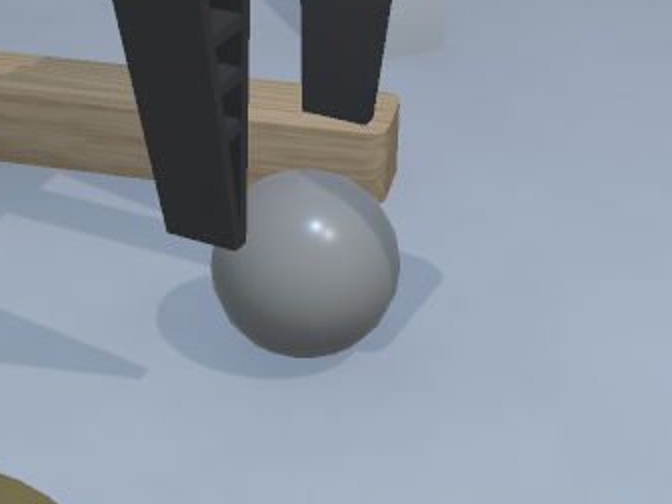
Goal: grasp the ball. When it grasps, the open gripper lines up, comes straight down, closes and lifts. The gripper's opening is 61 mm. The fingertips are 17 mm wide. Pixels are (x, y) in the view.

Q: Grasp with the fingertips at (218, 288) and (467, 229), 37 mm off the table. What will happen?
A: It slips out as the fingers close.
